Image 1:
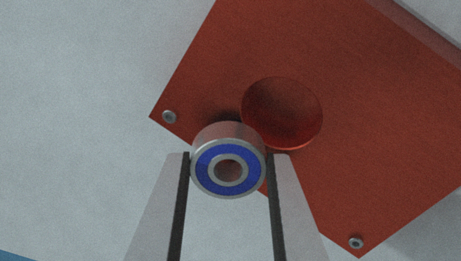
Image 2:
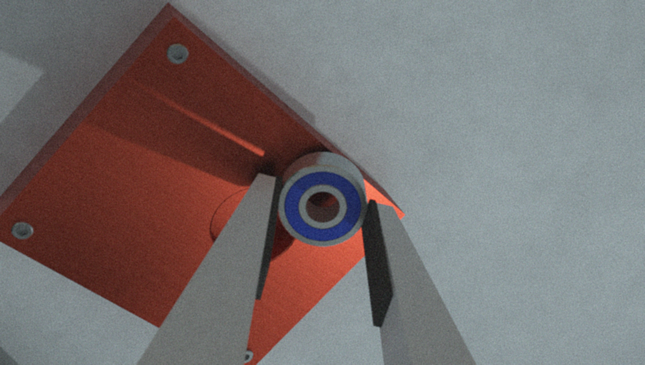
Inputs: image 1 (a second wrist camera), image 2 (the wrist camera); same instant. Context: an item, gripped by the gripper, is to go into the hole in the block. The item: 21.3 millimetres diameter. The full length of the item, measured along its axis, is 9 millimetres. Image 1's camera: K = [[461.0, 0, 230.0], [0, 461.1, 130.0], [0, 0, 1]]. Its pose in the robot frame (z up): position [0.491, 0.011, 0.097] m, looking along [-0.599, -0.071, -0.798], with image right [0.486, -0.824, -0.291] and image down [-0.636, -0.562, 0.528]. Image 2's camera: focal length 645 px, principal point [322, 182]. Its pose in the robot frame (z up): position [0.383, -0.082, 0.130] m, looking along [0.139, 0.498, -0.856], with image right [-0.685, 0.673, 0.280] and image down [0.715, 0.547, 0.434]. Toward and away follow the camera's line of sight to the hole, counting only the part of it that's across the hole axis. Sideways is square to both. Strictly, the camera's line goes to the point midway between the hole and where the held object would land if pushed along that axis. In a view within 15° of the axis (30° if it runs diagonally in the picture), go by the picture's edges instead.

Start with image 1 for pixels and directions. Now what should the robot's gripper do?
Swing the item's rear end 16° to the left and 6° further from the camera, pivoting on its leading end. Shift the item 0.86 cm to the right and 1.69 cm nearer to the camera. Then guide it straight in.
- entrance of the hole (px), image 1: [280, 114]
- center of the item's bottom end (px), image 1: [228, 152]
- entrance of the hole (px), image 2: [255, 227]
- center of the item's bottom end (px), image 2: [322, 192]
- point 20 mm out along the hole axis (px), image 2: [272, 271]
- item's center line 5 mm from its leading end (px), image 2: [322, 200]
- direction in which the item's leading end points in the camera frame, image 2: [0.00, -0.39, 0.92]
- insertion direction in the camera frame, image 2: [-0.28, -0.43, 0.86]
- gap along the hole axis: 0.32 cm
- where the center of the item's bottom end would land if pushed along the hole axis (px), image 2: [319, 186]
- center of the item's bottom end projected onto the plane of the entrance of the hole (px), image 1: [231, 146]
